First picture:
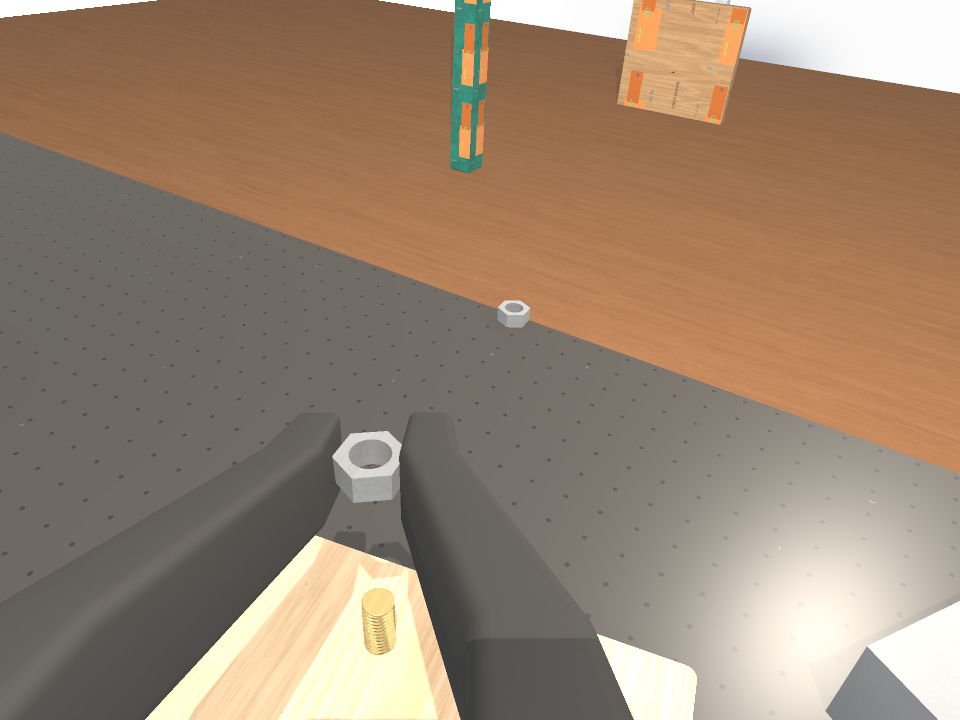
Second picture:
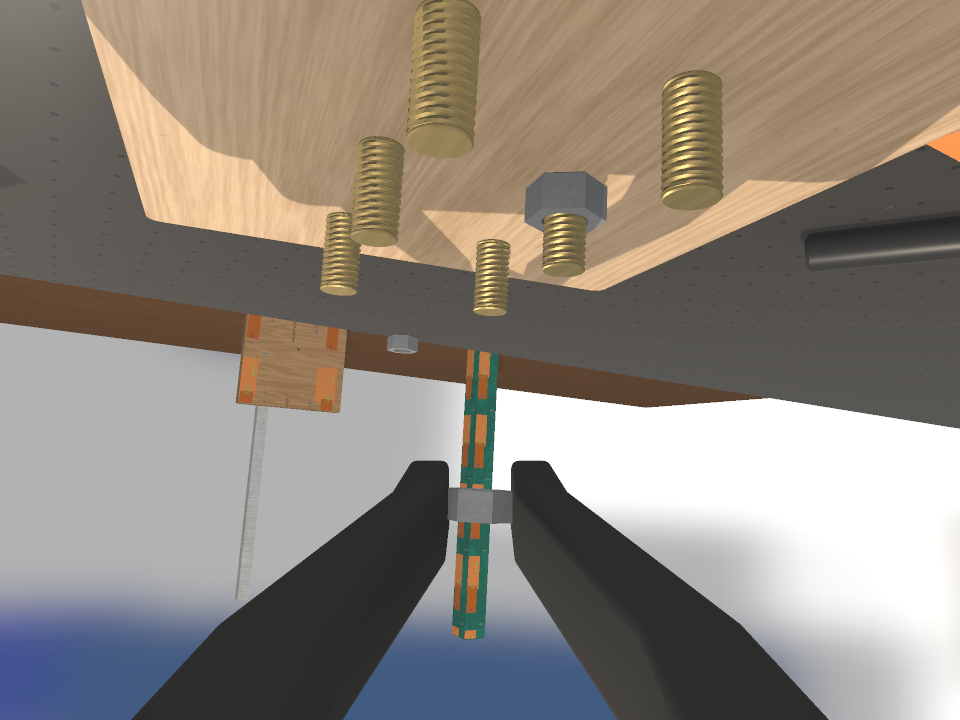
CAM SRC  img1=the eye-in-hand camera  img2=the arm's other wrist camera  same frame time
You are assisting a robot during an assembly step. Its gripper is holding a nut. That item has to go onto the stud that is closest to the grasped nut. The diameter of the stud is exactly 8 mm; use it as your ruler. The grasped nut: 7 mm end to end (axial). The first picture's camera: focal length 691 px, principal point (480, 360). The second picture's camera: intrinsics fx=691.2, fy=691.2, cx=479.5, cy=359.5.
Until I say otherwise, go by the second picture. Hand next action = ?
It's lined up and straight, so guide it straight on.

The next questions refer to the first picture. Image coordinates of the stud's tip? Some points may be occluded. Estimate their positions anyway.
(377, 601)

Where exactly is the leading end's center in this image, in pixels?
(371, 478)

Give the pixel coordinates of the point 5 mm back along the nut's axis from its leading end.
(370, 460)

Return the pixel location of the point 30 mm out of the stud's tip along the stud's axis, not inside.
(373, 512)

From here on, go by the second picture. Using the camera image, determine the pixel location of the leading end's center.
(480, 489)

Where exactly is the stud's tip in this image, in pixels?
(490, 312)

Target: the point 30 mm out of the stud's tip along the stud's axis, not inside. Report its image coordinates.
(483, 444)

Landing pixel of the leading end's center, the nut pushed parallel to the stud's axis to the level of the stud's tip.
(490, 312)

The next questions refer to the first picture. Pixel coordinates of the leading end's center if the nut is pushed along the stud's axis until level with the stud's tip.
(377, 600)

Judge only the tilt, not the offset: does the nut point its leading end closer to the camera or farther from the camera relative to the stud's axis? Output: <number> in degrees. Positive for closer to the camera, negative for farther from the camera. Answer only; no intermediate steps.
0
